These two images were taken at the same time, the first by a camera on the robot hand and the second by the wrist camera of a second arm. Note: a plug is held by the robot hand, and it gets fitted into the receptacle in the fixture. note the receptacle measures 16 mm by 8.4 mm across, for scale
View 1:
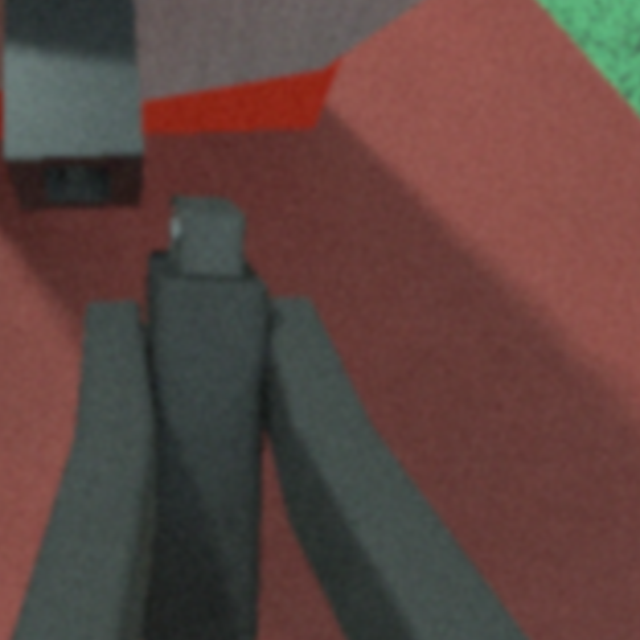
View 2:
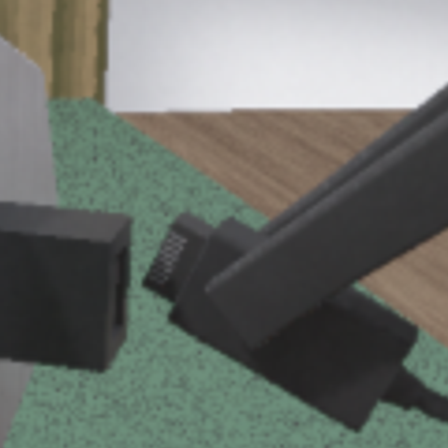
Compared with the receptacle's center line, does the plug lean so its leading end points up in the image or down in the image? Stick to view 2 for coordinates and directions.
up
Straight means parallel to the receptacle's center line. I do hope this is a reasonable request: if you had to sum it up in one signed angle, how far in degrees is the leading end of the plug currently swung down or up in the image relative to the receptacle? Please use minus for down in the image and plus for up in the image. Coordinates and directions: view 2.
+23°
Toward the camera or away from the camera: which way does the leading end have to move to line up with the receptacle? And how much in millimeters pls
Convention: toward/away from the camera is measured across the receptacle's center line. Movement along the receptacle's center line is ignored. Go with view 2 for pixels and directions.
toward, 13.8 mm
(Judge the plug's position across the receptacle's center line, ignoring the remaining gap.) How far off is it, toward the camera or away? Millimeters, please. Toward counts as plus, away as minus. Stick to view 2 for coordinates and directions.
-13.8 mm
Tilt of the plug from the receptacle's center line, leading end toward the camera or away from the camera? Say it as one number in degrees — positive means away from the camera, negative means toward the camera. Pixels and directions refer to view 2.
-3
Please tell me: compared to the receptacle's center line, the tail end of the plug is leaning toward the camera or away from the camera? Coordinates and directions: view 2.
away
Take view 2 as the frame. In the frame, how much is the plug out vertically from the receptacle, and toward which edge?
9.2 mm, toward the top edge
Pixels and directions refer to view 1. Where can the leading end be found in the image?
[206, 204]
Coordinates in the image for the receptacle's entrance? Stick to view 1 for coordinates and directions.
[77, 184]
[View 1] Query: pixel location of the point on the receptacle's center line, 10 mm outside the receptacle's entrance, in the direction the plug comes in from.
[80, 262]
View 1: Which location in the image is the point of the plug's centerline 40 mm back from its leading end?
[194, 543]
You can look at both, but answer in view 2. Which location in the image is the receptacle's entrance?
[119, 293]
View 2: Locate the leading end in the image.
[162, 247]
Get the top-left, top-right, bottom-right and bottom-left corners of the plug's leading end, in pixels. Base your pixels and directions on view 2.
[174, 217], [186, 208], [151, 276], [139, 287]
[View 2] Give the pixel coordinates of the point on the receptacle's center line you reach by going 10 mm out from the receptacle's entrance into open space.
[174, 299]
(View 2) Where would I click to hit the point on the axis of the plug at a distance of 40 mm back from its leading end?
[348, 356]
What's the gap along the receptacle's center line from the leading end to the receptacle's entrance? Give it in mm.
4.3 mm
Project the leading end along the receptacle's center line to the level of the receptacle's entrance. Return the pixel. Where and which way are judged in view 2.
[140, 245]
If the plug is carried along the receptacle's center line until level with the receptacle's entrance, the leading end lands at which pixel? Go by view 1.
[203, 170]
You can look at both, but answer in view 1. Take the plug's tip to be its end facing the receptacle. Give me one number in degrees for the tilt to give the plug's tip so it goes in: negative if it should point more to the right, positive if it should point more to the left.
+6°
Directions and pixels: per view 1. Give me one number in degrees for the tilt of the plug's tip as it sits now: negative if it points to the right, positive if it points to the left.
-6°
